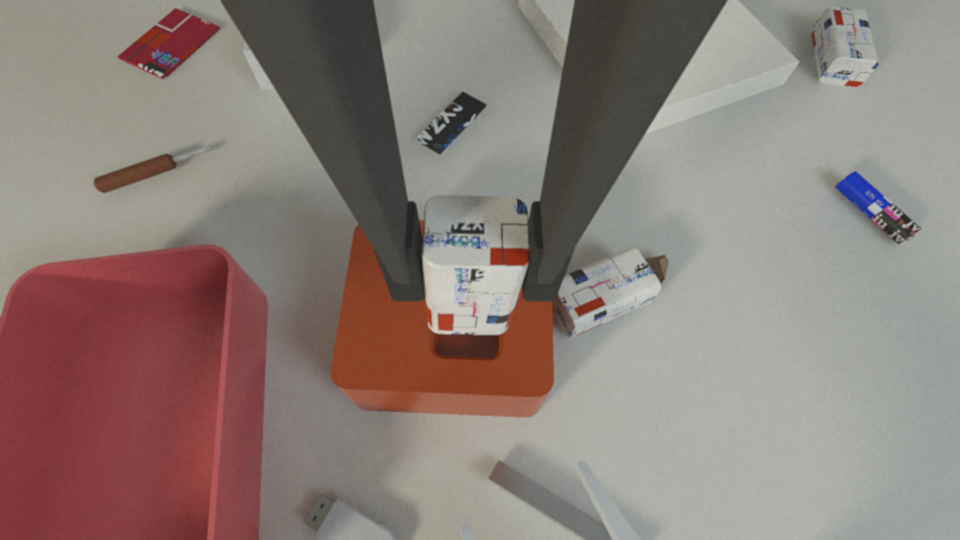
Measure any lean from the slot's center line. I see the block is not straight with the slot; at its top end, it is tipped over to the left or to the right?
It is tipped to the right.
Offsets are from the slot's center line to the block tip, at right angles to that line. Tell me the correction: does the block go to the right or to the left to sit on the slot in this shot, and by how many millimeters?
To the left, 0.9 millimeters
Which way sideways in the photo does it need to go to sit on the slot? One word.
left
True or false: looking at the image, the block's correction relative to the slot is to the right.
False
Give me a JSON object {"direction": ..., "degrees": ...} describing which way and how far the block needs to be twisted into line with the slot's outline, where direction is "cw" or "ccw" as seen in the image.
{"direction": "cw", "degrees": 2.5}
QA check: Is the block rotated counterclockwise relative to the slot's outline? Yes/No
Yes
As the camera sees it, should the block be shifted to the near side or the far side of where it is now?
the far side
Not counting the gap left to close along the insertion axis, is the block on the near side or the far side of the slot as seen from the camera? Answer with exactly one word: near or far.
near
